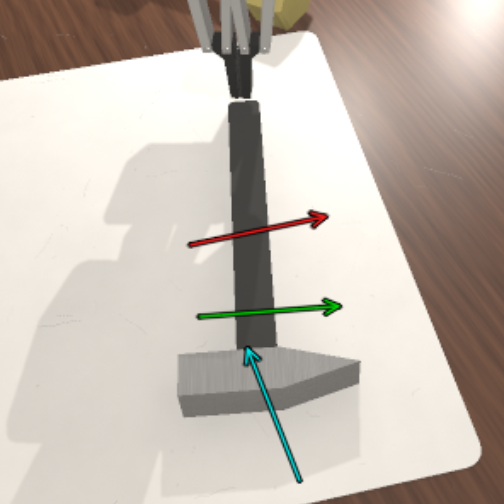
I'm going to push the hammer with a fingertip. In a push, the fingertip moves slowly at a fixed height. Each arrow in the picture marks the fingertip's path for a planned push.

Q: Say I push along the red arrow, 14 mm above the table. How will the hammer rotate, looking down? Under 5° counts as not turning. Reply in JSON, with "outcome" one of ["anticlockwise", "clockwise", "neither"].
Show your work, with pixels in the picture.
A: The push goes from (190, 244) to (325, 216).
In the picture, it goes mostly right.
The center of mass is at (252, 357).
The push's line passes above the center of mass.
Pushing right, above the center of mass, turns it clockwise.
Answer: {"outcome": "clockwise"}
